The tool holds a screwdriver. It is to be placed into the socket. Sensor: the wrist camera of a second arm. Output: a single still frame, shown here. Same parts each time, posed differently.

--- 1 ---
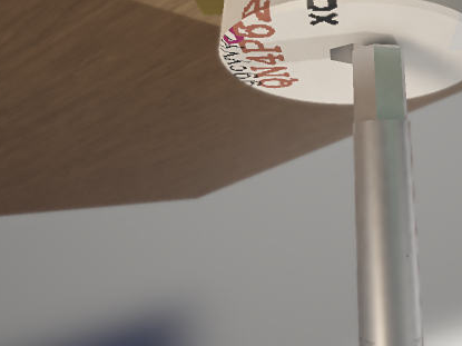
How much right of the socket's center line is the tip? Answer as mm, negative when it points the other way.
3.6

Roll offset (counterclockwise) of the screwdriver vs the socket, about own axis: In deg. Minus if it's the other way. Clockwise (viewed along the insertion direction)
12

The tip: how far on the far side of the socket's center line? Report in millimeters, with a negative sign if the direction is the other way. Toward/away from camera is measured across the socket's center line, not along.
-3.9

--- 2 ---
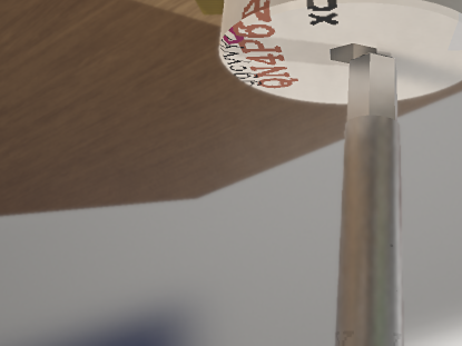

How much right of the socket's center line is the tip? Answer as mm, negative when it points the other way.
3.0

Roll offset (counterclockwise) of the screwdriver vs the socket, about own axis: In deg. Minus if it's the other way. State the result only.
9

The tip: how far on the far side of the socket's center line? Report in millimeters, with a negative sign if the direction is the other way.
2.3
